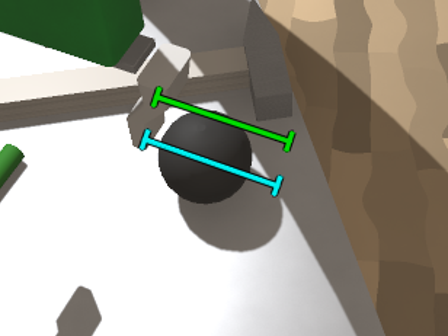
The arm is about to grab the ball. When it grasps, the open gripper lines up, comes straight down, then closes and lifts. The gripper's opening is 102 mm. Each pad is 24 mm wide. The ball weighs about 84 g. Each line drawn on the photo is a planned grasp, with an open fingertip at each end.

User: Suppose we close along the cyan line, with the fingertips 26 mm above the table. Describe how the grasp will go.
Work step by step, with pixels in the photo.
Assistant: Open fingertips: (144, 139) and (277, 185)
Way in: clear.
The fingers overlap it by 38 mm from their tips.
Width at the pads: 64 mm
Once gripped, the pads press on it head-on.
Weight: about 84 g
Center of mass: (205, 156), 1 mm horizontally from the middle of where it's gripped
The pads can hold that.
Answer: It's held firmly, and lifts cleanly.
